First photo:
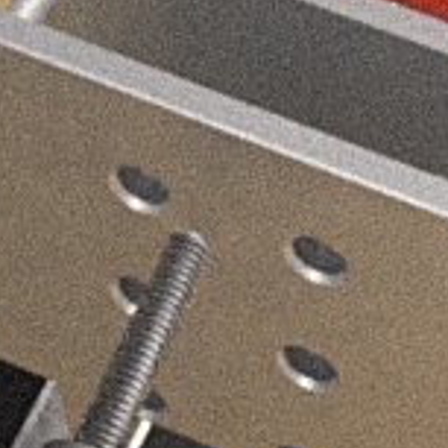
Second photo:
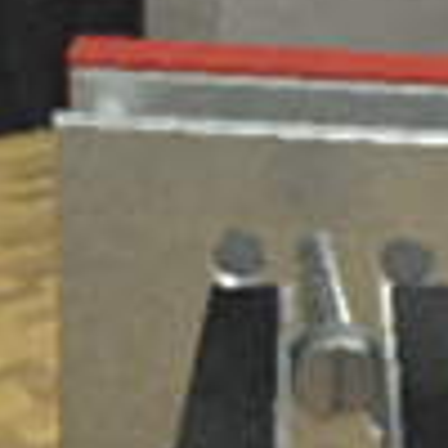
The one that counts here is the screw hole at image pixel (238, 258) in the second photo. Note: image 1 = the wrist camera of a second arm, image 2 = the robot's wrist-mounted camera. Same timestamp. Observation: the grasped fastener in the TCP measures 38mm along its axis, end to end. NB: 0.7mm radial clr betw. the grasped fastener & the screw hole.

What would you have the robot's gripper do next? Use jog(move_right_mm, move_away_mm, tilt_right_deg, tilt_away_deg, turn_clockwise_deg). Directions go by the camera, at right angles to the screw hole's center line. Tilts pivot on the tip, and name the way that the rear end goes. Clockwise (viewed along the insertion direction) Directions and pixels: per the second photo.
jog(-10.9, 4.2, -3, -2, 0)
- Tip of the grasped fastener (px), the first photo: [191, 243]
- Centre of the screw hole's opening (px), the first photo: [140, 189]
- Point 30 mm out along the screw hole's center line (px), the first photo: [31, 376]
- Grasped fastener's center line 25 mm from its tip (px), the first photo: [112, 414]
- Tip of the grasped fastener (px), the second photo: [314, 251]
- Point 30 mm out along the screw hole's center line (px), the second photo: [233, 347]
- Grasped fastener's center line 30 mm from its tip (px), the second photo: [332, 352]
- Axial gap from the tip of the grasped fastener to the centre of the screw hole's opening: 7 mm
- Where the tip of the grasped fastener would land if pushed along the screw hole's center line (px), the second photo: [313, 232]
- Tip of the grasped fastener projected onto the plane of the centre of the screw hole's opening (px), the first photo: [216, 198]
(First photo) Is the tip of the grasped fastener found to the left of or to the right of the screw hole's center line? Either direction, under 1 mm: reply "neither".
Right
